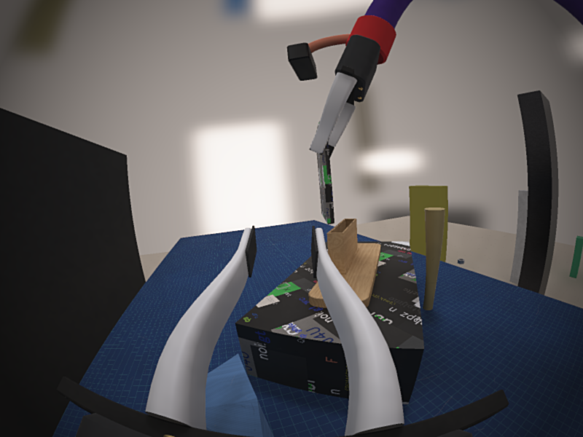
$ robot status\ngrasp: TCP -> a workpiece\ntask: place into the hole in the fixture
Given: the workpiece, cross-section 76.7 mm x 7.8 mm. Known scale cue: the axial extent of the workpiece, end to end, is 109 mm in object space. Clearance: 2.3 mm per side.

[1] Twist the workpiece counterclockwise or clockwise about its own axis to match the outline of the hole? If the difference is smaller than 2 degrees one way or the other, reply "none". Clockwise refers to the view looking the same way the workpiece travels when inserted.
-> Clockwise

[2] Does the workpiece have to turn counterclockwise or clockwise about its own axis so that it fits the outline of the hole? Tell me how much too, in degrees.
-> 21 degrees clockwise

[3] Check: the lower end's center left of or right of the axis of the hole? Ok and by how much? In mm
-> 19.1 mm left

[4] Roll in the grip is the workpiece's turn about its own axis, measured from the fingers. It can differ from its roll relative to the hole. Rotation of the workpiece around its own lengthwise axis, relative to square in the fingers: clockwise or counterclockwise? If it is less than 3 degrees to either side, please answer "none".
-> Counterclockwise

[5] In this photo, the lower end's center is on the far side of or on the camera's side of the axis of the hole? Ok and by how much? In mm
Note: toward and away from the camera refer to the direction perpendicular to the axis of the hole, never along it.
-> Hard to tell from this view: probably between 8.0 mm to the far side and 33.0 mm to the far side. I'd look again from closer, or from another side.

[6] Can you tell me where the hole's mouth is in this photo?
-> [343, 224]

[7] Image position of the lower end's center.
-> [327, 218]

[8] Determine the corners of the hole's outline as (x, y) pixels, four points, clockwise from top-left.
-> [329, 232], [345, 218], [354, 218], [341, 232]

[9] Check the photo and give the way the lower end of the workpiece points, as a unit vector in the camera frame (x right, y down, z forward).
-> [0.09, 0.99, 0.14]

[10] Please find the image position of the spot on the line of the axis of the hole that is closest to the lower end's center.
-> [343, 219]

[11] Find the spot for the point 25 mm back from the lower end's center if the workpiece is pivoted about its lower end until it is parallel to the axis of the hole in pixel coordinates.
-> [325, 198]

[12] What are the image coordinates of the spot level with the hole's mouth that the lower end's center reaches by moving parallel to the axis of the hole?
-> [327, 223]
